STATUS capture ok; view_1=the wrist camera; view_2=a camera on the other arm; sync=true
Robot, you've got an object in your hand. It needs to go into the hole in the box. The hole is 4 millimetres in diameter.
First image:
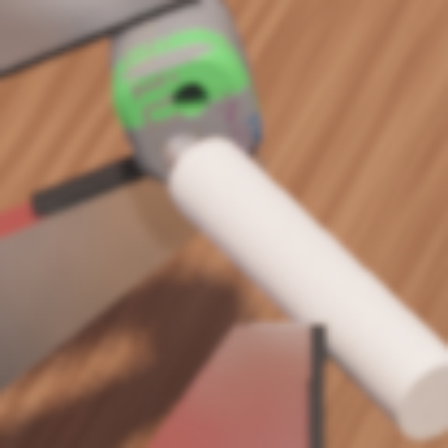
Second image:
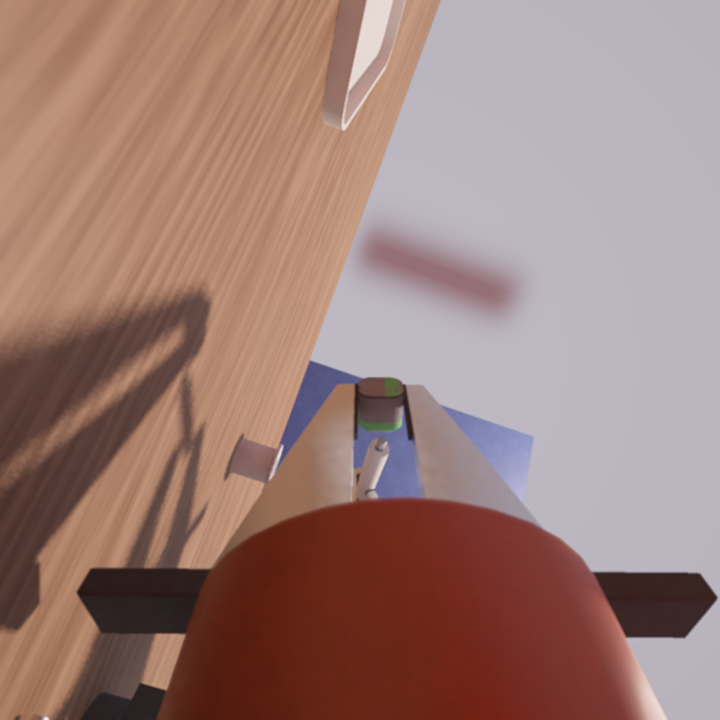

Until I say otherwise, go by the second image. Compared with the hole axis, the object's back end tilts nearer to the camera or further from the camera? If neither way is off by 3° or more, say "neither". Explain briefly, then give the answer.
Tip at (382, 440)
30 mm back along its center line: (369, 475)
If it were straight, that would be at (380, 497)
The difference has a component of 17.5 px further from the camera
At about 1.63 px/mm, that's 17.5 / 1.63 = 10.7 mm
Its back end leans asin(10.7 / 30) = 21° that way, so its tip points nearer to the camera
Answer: further
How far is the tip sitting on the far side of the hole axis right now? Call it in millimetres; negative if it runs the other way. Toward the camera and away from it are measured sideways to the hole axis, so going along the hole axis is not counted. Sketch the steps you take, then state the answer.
The second image: tip at (382, 440), hole at (385, 420)
The first image: tip at (179, 150), hole at (191, 99)
Let g be the gap along the axis, d the offset away from the second image's camera, and s the offset to the right in the second image
s ≈ -1.2 mm
In the second image it looks 7.6 mm out along the axis: 0.83 g - 0.56 d = 7.6
In the first image it looks -2.0 mm across the axis (right is positive): 0.96 d - 0.28 s = -2.0
Solving: g = 7.5 mm, d = -2.4 mm
Answer: -2.4
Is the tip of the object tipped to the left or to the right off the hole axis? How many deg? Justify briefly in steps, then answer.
Tip at (382, 440)
30 mm back along its center line: (369, 475)
If it were straight, that would be at (380, 497)
The difference has a component of 11.5 px to the left
At about 2.29 px/mm, that's 11.5 / 2.29 = 5.0 mm
Its back end leans asin(5.0 / 30) = 10° that way, so its tip points to the right
Answer: 10° right
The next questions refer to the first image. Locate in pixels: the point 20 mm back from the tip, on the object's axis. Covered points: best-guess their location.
(272, 240)
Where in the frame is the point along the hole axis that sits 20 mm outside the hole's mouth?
(204, 192)
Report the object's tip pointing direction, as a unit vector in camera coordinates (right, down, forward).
[-0.50, -0.48, 0.72]
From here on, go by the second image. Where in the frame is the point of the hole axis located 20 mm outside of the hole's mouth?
(384, 461)
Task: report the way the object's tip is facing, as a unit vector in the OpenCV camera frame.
[0.15, -0.67, -0.73]
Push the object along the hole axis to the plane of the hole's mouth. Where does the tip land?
(382, 424)
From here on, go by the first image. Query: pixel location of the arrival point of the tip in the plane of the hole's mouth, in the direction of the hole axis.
(175, 116)
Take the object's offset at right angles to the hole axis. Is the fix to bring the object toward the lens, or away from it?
Toward the lens, 1.8 mm.
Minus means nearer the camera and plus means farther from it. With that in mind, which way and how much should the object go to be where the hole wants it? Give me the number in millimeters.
-1.8 mm
